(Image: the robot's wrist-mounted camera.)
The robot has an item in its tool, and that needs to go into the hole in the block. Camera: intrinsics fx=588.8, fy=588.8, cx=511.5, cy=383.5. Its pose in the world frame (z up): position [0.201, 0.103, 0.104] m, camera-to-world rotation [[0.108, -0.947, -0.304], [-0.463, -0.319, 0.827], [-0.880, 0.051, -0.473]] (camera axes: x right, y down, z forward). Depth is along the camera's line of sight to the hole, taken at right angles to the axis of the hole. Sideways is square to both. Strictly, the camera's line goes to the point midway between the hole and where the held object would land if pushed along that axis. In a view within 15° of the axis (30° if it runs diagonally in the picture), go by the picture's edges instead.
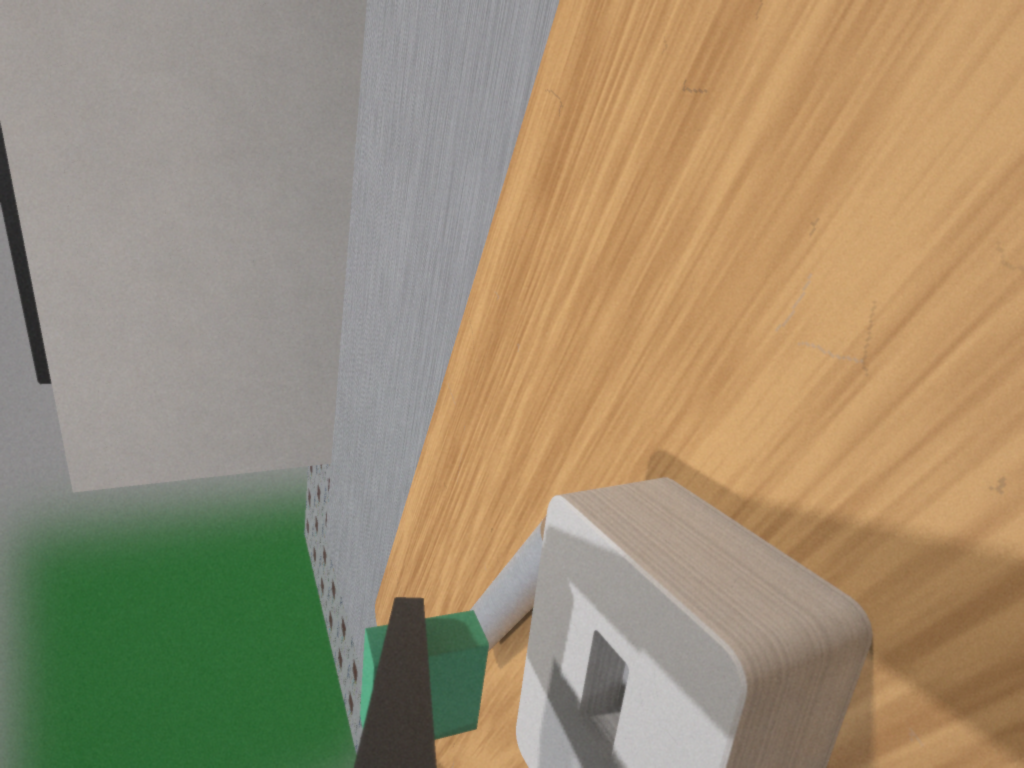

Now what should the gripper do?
Swing the item's rear end 4.8° toward the bottom of the picture and 3.2° to the near side, pivoting on its leading end. Shift the item 12.3 mm toward the bottom of the picture and 12.1 mm to the near side. Then push it straight in.
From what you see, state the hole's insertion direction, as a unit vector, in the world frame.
[0.00, 0.00, -1.00]
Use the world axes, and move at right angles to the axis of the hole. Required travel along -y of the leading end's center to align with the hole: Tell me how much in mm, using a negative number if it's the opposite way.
+17.2
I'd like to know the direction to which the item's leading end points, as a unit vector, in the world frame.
[-0.01, -0.10, -0.99]
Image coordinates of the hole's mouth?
(602, 695)
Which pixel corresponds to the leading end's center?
(474, 669)
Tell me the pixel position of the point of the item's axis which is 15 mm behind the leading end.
(405, 684)
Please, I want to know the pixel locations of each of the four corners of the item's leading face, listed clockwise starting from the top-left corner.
(473, 608), (489, 644), (476, 731), (462, 691)
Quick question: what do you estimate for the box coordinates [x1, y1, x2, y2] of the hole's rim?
[577, 627, 630, 764]
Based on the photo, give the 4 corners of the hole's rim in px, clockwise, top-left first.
(594, 627), (630, 667), (609, 764), (577, 718)
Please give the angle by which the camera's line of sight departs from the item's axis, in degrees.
72.9
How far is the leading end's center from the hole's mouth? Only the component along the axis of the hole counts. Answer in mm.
21.0 mm
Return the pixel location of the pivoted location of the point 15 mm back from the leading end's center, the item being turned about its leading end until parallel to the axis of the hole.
(407, 690)
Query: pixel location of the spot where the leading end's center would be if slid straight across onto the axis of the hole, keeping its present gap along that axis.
(512, 728)
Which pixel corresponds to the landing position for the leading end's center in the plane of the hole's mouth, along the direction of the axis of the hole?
(557, 644)
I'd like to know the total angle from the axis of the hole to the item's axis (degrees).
5.7
